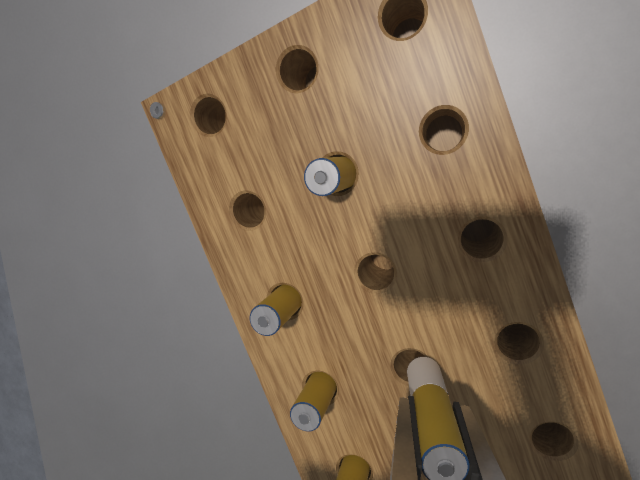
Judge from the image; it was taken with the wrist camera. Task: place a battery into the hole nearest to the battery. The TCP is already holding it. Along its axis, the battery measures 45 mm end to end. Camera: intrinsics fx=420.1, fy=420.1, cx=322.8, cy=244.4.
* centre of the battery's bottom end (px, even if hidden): (423, 371)
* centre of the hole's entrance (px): (411, 367)
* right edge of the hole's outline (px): (429, 371)
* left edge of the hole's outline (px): (393, 364)
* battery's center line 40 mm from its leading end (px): (442, 454)
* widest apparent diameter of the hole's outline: 37 px
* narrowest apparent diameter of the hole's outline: 32 px
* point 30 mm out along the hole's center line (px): (402, 422)
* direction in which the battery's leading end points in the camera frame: [0.12, -0.18, 0.98]
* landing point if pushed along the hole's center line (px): (424, 367)
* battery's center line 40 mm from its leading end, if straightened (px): (414, 456)
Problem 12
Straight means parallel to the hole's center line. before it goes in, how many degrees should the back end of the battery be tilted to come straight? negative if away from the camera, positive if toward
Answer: -2.8°
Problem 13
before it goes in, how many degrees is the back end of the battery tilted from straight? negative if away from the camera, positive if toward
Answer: +2.8°
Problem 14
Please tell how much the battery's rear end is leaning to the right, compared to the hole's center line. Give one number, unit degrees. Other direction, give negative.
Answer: 8.7
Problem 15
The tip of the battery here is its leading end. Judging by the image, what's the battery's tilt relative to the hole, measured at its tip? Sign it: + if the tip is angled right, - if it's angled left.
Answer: -8.7°
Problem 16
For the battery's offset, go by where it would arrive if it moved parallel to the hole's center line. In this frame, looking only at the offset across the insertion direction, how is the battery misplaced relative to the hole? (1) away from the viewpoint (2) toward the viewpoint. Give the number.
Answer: 2
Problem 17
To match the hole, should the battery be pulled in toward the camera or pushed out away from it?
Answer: Pushed out
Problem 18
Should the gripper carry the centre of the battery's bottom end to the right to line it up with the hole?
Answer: no
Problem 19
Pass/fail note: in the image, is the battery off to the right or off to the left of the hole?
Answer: Off to the right
